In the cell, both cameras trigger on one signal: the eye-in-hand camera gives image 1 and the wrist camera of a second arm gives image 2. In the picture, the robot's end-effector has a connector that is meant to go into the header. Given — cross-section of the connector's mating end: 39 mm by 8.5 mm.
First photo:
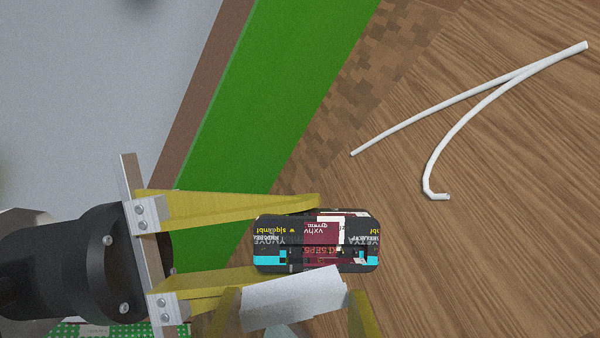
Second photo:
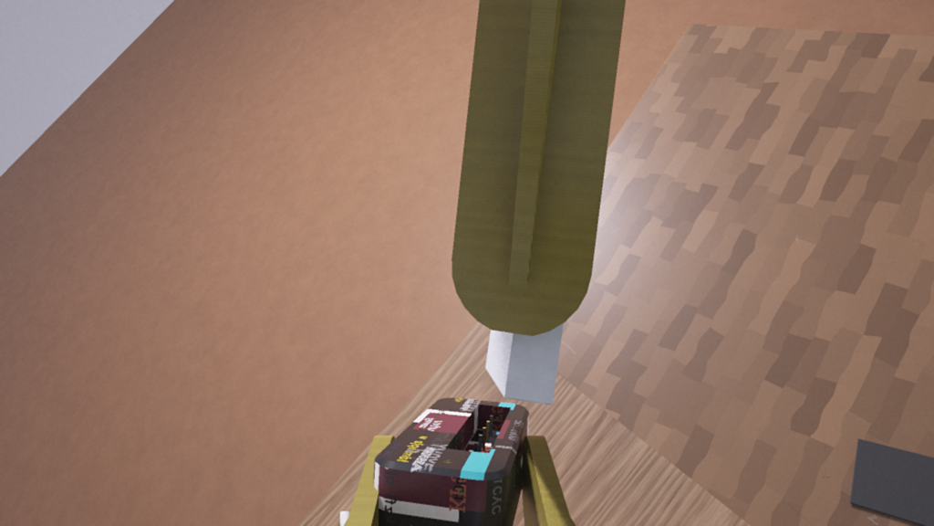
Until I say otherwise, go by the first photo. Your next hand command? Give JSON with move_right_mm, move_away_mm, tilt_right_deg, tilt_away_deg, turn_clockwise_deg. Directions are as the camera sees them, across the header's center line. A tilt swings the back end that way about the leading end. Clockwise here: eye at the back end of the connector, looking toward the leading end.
{"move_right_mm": 15.8, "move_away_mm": -5.6, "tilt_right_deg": -3, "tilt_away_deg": -5, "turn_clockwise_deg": 13}

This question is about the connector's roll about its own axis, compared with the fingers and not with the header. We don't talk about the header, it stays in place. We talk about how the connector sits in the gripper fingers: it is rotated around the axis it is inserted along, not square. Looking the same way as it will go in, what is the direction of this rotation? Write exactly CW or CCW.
CCW

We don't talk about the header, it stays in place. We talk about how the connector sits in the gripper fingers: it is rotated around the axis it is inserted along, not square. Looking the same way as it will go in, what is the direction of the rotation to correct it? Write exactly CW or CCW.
CW
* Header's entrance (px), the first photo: [323, 253]
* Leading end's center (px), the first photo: [291, 284]
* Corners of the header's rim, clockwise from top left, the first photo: [279, 243], [367, 244], [367, 263], [279, 263]
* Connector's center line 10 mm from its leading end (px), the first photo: [293, 297]
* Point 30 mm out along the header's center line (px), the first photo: [332, 283]
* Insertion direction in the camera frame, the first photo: [-0.03, -0.13, 0.99]
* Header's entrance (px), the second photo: [482, 425]
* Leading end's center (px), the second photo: [513, 384]
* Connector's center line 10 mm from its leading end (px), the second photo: [519, 336]
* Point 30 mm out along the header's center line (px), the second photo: [489, 298]
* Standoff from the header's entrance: 13.2 mm
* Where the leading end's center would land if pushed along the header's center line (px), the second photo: [510, 447]
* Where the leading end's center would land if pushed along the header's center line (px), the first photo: [290, 271]

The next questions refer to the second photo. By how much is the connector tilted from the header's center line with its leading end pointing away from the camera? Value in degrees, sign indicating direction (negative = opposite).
-3.4

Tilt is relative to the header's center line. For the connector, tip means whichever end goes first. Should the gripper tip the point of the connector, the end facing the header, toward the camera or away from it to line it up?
Away from it
